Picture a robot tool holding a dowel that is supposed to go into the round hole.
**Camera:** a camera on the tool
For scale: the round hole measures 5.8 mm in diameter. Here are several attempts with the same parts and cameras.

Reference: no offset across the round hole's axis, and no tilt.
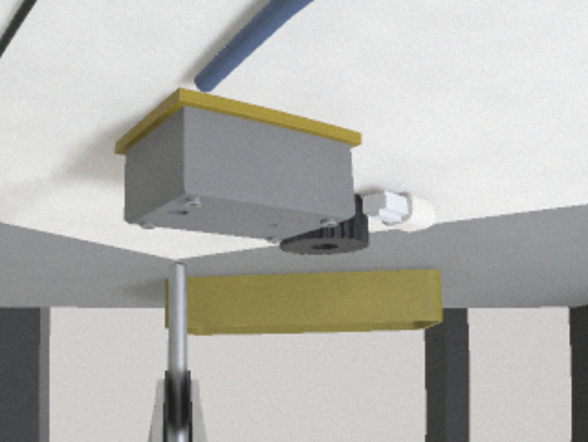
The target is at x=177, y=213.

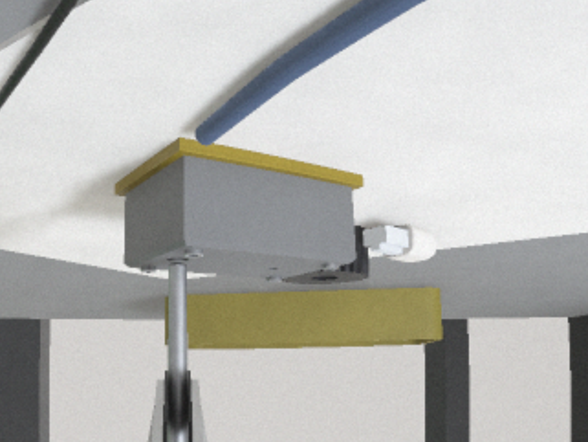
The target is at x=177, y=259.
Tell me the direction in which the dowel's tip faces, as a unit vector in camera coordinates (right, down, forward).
[0.00, -0.99, 0.14]

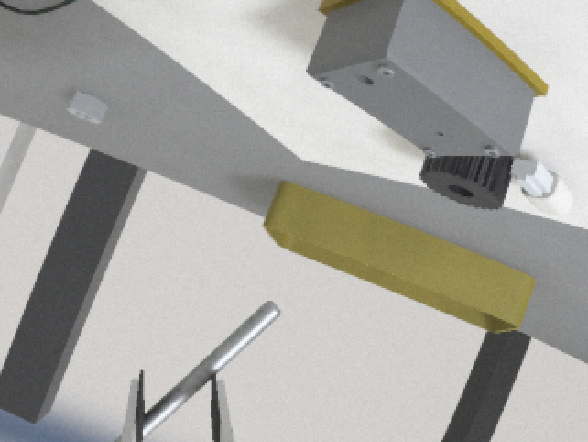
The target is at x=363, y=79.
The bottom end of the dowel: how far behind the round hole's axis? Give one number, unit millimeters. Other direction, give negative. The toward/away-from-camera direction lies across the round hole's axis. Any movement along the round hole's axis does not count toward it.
-4
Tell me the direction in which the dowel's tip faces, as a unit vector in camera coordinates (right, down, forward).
[0.71, -0.69, -0.17]

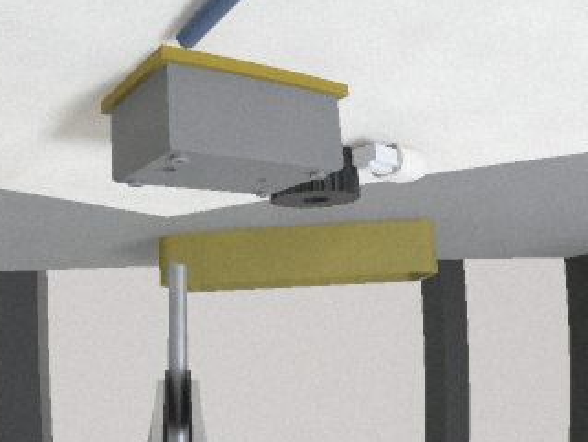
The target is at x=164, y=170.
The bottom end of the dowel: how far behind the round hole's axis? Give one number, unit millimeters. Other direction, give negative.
2
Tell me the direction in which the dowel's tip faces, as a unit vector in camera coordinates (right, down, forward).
[0.00, -0.99, 0.14]

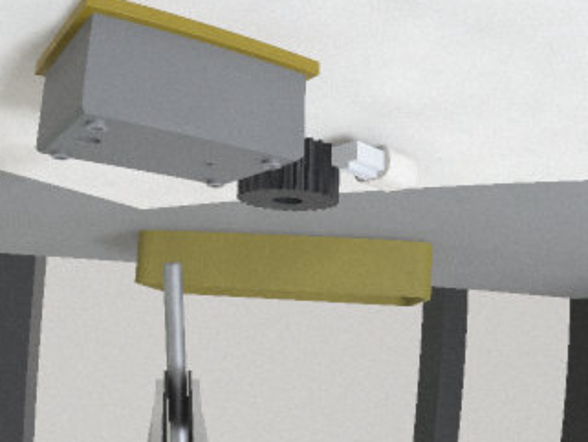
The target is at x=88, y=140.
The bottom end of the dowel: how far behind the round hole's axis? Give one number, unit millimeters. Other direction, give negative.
24
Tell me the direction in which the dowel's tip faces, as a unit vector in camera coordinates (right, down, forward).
[-0.04, -1.00, 0.08]

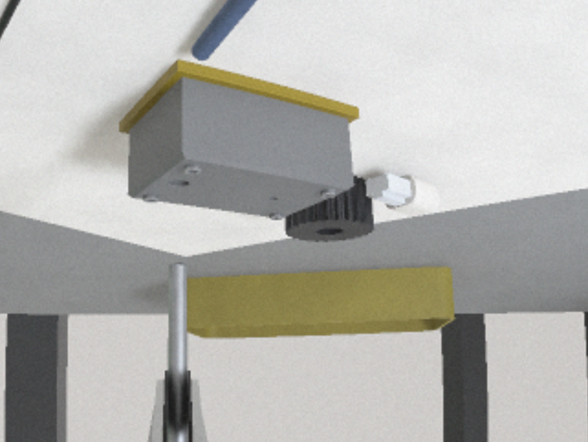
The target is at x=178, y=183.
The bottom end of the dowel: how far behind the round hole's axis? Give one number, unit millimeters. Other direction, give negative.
-2
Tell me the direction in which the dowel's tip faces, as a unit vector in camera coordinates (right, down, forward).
[0.00, -0.99, 0.14]

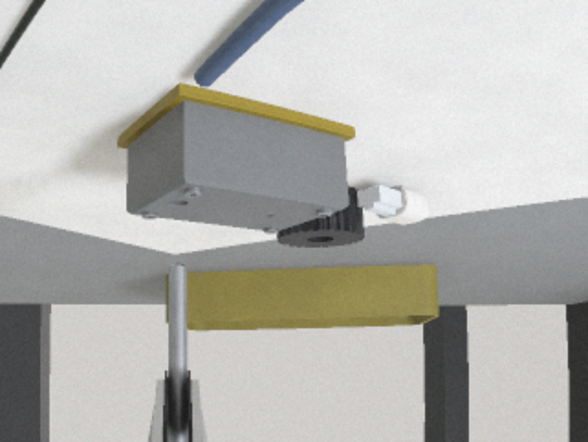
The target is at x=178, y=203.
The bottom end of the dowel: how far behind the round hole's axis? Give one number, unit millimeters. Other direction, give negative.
-4
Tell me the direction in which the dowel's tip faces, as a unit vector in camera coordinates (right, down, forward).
[0.00, -0.98, 0.22]

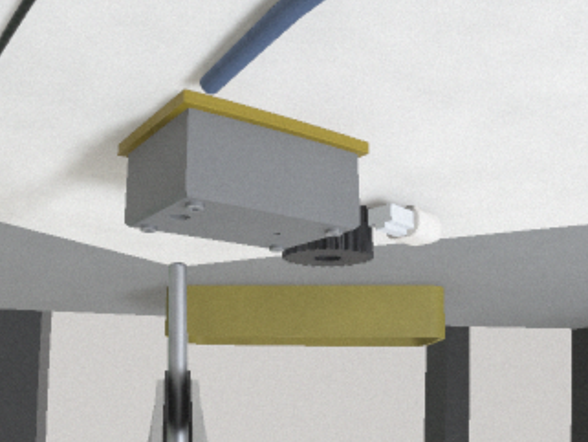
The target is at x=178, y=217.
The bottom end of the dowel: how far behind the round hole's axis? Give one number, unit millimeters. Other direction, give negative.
3
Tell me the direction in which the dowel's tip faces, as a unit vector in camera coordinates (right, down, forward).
[0.00, -0.99, 0.14]
